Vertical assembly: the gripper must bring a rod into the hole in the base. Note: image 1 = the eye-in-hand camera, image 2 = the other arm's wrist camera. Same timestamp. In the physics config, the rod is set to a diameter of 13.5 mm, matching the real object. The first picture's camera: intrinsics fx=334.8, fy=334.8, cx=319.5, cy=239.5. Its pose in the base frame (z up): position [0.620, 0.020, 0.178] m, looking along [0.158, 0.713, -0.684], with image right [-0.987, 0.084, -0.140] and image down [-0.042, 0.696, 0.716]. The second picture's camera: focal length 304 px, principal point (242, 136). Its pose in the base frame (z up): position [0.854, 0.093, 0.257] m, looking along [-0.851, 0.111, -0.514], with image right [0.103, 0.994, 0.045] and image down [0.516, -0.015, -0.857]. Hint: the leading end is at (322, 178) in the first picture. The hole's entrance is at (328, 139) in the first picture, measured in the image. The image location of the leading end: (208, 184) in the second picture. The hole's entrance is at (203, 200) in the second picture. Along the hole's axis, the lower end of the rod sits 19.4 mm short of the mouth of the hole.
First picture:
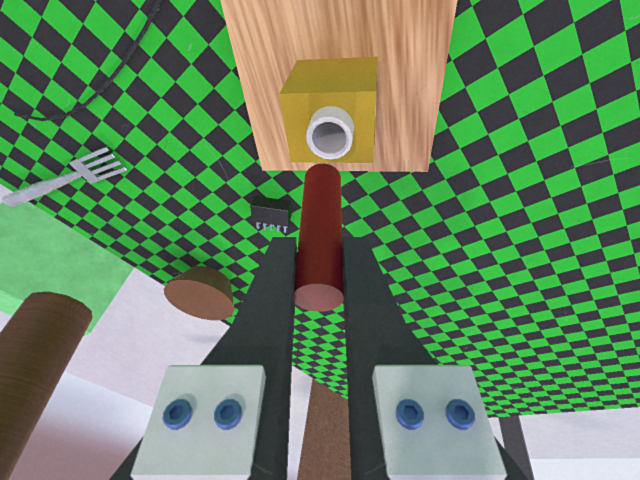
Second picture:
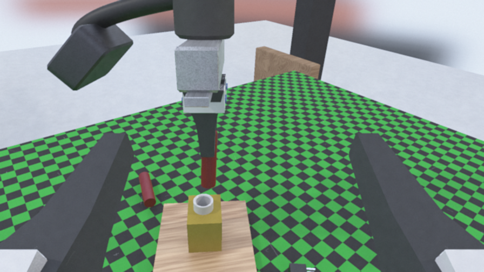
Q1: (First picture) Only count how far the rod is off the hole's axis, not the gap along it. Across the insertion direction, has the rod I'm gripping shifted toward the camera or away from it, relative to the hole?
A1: It has shifted away from the camera.
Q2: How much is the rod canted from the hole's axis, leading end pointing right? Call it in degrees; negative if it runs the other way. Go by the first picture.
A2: -6
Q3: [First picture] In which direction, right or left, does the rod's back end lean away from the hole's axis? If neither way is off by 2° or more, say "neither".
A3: Right
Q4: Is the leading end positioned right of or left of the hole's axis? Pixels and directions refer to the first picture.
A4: Right
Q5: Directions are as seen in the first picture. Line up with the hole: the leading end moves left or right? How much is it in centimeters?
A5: Left, 0.11 cm
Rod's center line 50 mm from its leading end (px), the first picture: (318, 292)
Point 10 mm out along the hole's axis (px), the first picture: (325, 153)
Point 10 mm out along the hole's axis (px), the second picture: (203, 192)
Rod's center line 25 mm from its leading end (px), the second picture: (208, 160)
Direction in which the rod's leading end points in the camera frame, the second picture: [-0.06, 0.91, 0.42]
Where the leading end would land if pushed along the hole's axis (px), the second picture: (208, 200)
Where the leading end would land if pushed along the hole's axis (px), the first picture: (329, 150)
